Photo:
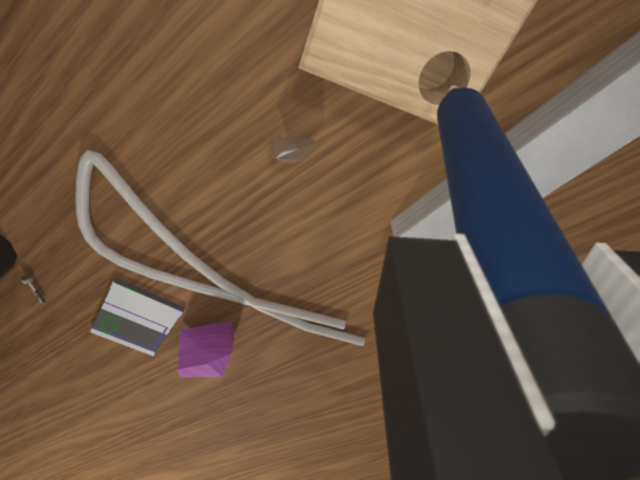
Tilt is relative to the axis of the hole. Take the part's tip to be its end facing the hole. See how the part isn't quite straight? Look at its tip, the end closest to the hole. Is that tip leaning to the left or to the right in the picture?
Right
